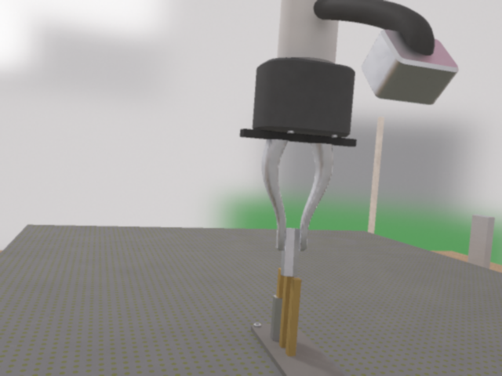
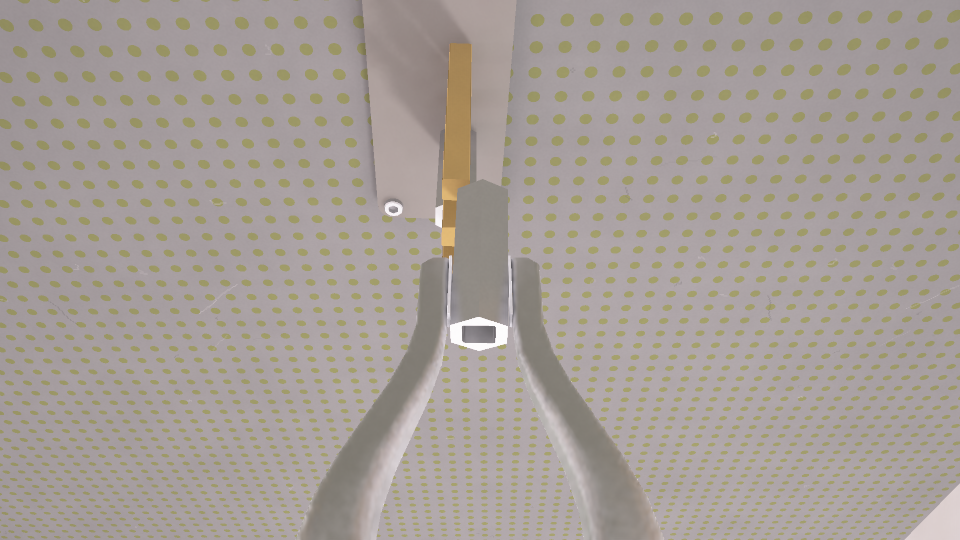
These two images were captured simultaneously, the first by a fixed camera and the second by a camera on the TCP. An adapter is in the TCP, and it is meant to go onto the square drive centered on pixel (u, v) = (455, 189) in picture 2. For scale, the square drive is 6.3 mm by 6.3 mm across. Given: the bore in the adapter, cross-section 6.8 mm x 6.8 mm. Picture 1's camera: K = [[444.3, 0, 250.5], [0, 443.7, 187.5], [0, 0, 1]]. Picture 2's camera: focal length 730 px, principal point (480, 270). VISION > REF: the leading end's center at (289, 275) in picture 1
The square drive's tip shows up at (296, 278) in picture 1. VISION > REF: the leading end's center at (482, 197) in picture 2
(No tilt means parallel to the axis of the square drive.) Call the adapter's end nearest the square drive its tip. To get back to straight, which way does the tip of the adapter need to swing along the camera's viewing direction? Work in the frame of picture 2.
Away from the camera

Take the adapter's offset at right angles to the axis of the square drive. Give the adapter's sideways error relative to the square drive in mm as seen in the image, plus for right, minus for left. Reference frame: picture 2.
+6.2 mm

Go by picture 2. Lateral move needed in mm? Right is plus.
-6.2 mm

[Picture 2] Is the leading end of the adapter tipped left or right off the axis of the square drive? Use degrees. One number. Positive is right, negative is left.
1

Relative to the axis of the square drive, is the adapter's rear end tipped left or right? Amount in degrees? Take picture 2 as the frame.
left, 1°

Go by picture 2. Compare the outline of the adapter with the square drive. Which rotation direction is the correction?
Clockwise

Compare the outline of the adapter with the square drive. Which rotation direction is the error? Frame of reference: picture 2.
Counterclockwise
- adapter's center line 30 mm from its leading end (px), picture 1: (290, 236)
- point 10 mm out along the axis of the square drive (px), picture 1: (297, 265)
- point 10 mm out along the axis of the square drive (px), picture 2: (454, 219)
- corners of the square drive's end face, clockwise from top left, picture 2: (442, 178), (470, 179), (469, 200), (441, 199)
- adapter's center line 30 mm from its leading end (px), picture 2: (479, 307)
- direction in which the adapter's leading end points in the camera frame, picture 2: [0.02, -0.81, 0.59]
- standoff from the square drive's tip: 2.4 mm
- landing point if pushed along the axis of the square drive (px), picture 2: (482, 190)
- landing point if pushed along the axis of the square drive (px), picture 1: (288, 278)

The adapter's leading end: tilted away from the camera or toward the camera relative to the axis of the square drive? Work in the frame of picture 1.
toward

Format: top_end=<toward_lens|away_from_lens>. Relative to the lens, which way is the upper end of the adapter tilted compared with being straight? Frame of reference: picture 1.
top_end=away_from_lens
